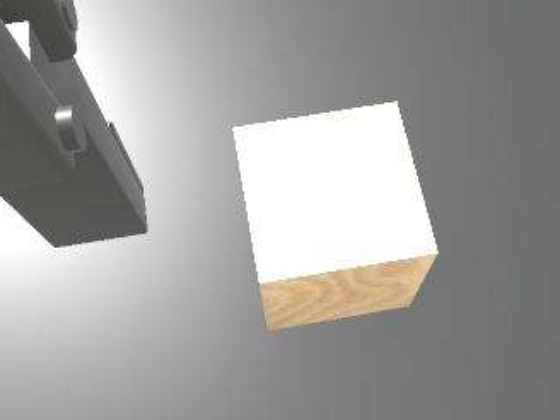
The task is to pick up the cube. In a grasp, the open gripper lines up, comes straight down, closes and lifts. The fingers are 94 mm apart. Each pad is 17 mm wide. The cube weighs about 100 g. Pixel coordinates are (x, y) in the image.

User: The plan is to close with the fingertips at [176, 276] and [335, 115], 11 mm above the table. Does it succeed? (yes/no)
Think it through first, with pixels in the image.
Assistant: Way in: clear.
The fingers overlap it by 45 mm from their tips.
They meet a corner or a slope.
That's too steep for friction to hold.
Answer: no
